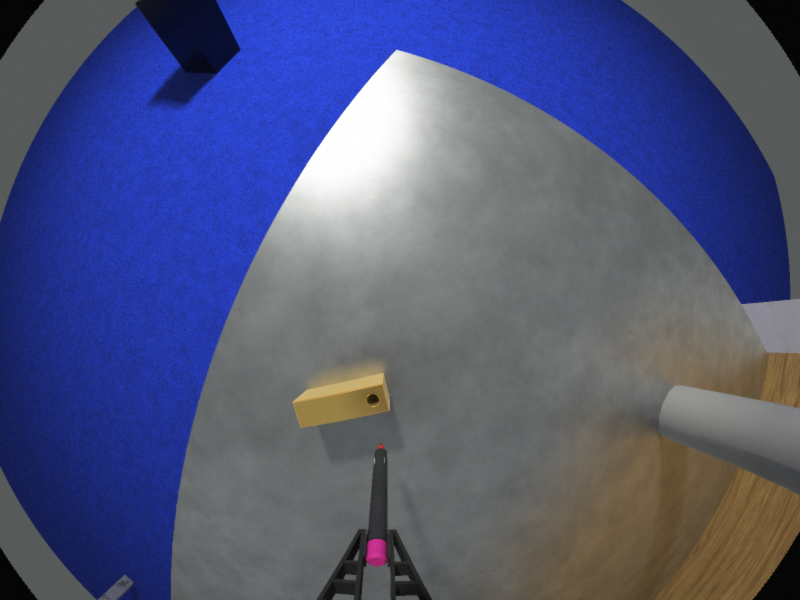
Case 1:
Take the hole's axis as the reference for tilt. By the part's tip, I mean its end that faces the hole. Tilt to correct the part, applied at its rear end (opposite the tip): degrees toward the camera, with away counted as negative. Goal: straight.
4°
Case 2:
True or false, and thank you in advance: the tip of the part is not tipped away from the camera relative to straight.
True
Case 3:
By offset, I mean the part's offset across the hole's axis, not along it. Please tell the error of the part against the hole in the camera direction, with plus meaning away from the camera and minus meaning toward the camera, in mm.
+30.3 mm
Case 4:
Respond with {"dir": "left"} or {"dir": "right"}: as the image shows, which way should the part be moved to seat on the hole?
{"dir": "left"}
